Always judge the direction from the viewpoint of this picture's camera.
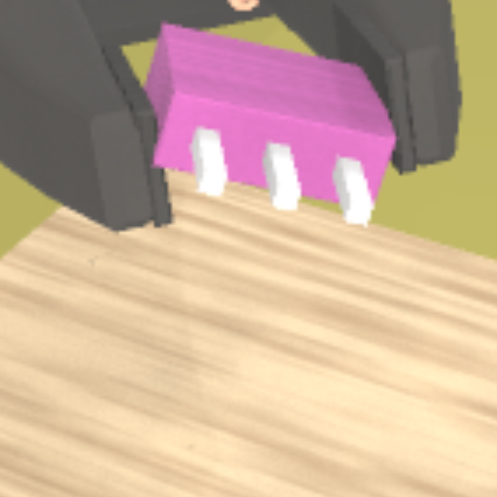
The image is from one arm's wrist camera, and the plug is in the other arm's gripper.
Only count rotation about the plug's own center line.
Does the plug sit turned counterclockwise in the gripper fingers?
No
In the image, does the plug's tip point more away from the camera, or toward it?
Toward
